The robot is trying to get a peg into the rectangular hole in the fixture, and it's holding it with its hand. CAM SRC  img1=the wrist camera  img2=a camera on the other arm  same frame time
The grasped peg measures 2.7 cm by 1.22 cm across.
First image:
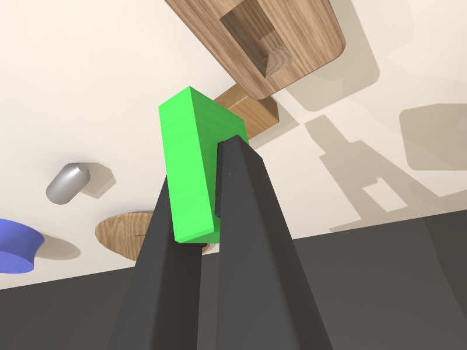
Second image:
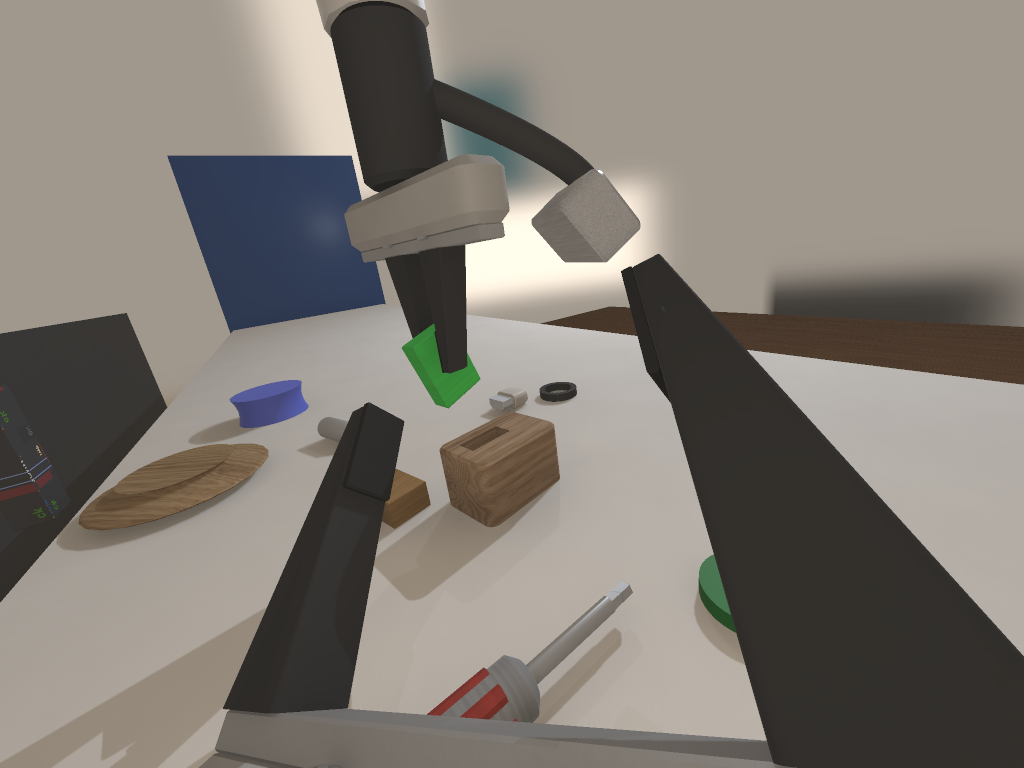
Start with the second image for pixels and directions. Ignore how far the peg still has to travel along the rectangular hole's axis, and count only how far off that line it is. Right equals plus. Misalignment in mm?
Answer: -10.0 mm
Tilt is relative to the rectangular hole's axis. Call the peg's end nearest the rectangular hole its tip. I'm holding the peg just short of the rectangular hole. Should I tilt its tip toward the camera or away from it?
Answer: Toward the camera.
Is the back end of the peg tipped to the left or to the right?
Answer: left
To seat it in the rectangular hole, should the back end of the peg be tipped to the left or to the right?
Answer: right
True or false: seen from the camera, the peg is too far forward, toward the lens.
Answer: False
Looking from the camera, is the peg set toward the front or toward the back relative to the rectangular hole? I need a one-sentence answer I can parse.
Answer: It is set toward the back.
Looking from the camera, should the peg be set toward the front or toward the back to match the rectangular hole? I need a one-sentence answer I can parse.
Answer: It should be set toward the front.
